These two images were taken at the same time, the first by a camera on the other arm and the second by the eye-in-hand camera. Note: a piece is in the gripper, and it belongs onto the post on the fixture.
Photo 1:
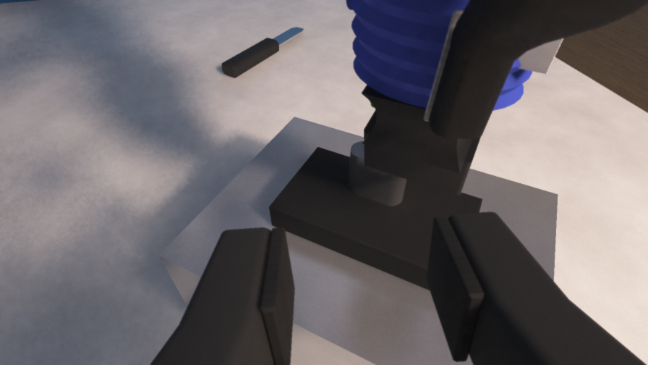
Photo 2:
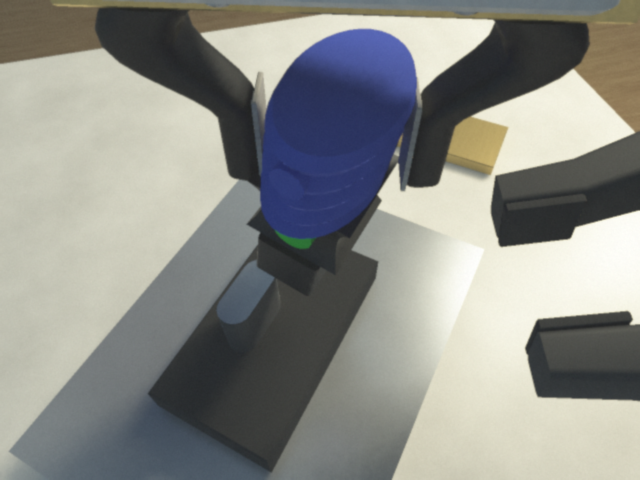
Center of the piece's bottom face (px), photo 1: (418, 160)
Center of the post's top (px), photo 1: (380, 154)
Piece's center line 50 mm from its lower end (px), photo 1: (443, 12)
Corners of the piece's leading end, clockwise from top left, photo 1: (383, 129), (474, 155), (459, 197), (363, 165)
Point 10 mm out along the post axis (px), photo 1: (383, 133)
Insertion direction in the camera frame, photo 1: [0.00, 0.72, 0.70]
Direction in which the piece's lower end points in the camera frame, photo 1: [0.09, 0.60, 0.80]
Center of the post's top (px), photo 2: (246, 290)
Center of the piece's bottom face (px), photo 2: (309, 241)
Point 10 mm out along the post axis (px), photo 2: (242, 272)
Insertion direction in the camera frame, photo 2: [0.01, 0.59, 0.81]
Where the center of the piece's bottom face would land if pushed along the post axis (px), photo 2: (310, 267)
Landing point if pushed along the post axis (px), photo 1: (411, 189)
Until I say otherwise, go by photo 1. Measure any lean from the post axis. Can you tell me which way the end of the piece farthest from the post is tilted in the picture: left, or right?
Left
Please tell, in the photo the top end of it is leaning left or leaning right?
left
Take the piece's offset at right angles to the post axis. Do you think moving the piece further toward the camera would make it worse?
Yes
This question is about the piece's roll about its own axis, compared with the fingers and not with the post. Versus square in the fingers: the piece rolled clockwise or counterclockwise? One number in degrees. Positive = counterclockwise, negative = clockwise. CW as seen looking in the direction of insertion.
-27
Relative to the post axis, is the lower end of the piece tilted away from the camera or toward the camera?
Away
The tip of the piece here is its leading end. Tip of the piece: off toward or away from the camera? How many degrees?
Away, 10°
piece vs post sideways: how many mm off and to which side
14 mm, right
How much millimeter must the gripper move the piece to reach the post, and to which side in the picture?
14 mm to the left
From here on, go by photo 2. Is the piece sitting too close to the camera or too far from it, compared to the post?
Too far
